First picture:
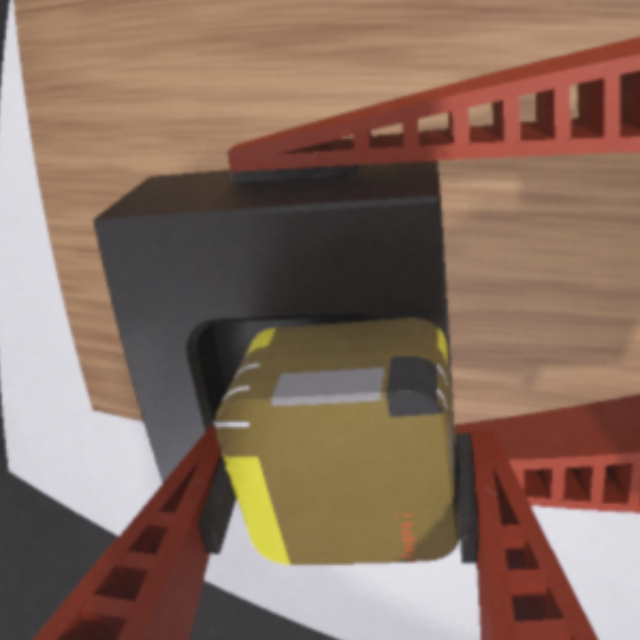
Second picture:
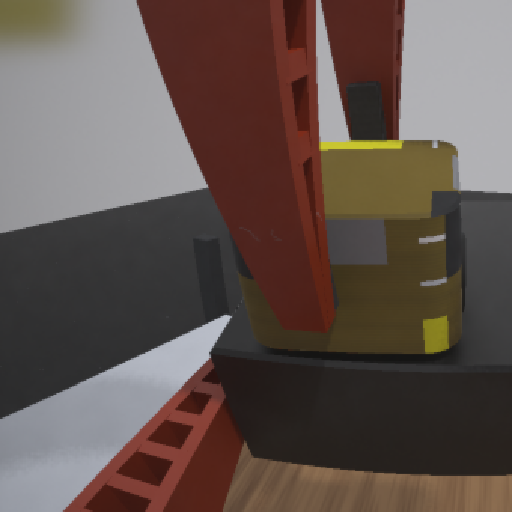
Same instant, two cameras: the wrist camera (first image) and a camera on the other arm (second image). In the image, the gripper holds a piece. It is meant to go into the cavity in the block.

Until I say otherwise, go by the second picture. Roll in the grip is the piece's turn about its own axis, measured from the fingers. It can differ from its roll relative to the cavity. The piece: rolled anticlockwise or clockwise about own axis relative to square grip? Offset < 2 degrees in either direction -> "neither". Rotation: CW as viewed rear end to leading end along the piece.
anticlockwise
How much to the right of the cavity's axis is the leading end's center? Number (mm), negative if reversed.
-1.6
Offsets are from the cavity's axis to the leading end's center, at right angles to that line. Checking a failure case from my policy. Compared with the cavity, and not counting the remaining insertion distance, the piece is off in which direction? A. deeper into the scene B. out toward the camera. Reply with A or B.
B
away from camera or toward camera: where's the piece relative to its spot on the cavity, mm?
toward camera, 11.3 mm
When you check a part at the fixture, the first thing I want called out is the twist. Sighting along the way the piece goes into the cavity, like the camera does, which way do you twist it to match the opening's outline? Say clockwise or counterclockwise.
clockwise
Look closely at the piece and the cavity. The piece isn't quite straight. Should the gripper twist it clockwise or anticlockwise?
clockwise
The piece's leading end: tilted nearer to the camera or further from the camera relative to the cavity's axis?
nearer
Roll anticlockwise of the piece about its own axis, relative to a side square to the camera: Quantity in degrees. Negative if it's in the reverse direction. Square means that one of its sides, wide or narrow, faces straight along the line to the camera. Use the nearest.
-11.8
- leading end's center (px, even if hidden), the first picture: [356, 406]
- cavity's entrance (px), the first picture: [297, 408]
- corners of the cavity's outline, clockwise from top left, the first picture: [188, 327], [384, 319], [401, 479], [225, 481]
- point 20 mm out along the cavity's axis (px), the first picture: [279, 475]
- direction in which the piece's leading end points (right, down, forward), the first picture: [0.04, -0.31, 0.95]
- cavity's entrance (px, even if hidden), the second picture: [369, 266]
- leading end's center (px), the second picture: [364, 293]
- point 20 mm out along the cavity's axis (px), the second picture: [361, 175]
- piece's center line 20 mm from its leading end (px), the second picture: [354, 192]
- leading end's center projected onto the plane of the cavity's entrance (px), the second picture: [365, 299]
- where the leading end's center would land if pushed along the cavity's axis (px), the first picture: [357, 401]
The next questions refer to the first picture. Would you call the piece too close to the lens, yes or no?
Yes
